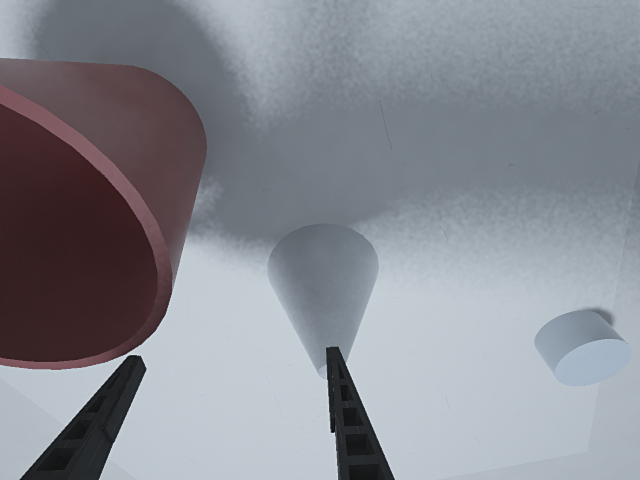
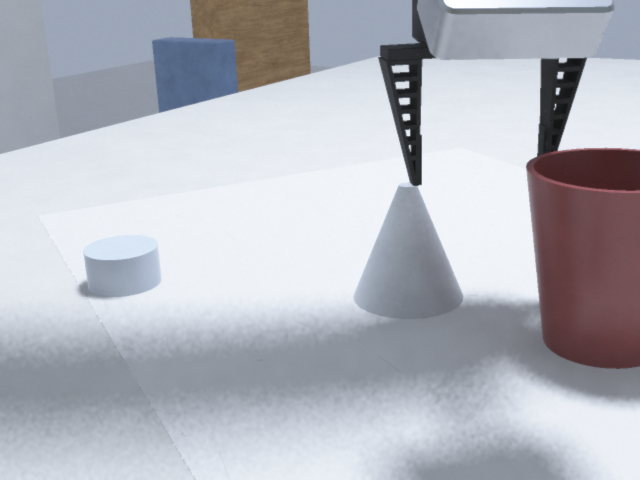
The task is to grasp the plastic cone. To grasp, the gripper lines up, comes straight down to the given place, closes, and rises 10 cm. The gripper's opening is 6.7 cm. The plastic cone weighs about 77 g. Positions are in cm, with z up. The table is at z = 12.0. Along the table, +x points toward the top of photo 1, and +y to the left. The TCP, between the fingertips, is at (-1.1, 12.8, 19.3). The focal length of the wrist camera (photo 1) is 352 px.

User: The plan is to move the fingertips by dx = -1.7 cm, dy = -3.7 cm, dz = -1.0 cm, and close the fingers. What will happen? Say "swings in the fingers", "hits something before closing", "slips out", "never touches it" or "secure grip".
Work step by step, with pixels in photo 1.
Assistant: Open fingertips: (253, 364) and (410, 357)
Their height above the table: 6.2 cm
Way in: clear.
The fingers overlap it by 0.5 cm from their tips.
Width at the pads: 1.3 cm
Once gripped, the pads press on it about 20° from head-on.
Weight: about 77 g
Center of mass: (324, 294), 0.1 cm horizontally from the middle of where it's gripped
The pads can hold that.
Answer: secure grip

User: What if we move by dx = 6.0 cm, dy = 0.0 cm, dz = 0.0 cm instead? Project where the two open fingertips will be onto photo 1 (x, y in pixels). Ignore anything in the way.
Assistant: (85, 219) and (327, 211)

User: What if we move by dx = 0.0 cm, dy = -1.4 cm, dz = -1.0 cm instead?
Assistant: (190, 340) and (360, 333)
